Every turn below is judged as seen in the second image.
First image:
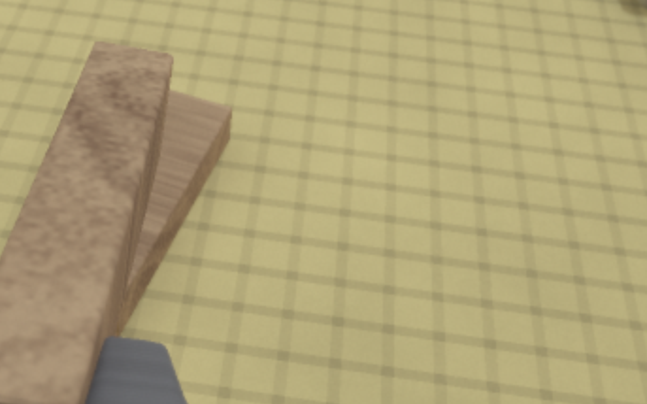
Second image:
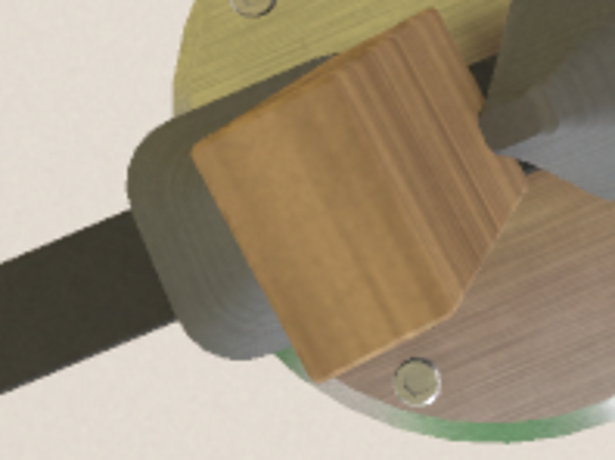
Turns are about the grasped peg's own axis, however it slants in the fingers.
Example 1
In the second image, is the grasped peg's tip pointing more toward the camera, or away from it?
Toward
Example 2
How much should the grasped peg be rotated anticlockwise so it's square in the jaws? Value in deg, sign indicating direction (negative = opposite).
-4.5
